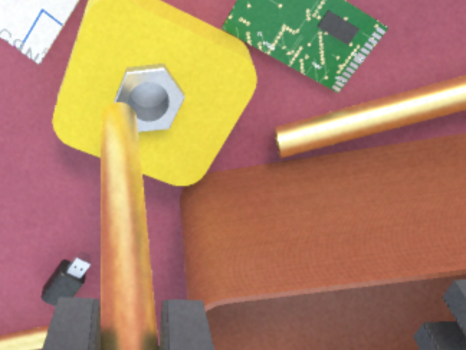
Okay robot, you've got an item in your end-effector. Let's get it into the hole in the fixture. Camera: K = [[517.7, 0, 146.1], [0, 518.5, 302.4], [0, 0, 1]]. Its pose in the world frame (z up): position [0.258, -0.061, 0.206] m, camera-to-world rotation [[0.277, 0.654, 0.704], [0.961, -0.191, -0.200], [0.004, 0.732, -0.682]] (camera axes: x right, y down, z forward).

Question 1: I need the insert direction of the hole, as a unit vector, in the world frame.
[0.00, 0.00, -1.00]
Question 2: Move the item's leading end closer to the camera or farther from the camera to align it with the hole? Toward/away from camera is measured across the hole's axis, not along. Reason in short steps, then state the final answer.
Tip at (118, 119), hole at (148, 102)
Gap along the axis ≈ 7.6 mm
Pushed straight in, it lands at (119, 109)
Its miss has a component of 8.5 px farther from the camera
Scale that way ≈ 2.58 px/mm
Offset = 8.5 / 2.58 = 3.3 mm
Answer: closer
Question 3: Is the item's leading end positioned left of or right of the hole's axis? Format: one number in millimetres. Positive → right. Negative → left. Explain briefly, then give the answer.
Tip at (118, 119), hole at (148, 102)
Gap along the axis ≈ 7.6 mm
Pushed straight in, it lands at (119, 109)
Its miss has a component of 29.0 px left
Scale that way ≈ 2.69 px/mm
Offset = 29.0 / 2.69 = 10.8 mm
Answer: -10.8
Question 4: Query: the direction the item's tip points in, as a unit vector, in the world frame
[-0.01, -0.05, -1.00]
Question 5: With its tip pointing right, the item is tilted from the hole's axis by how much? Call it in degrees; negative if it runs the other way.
-3
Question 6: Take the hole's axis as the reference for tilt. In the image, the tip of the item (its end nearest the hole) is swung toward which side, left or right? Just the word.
left
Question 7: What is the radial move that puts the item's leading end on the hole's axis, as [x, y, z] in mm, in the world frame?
[0.3, 11.3, 0.0]
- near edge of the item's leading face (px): (119, 102)
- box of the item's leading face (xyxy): [100, 102, 136, 136]
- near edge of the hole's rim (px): (149, 81)
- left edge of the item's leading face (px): (100, 119)
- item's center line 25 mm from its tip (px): (120, 156)
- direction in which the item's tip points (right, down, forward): [-0.06, -0.73, 0.68]
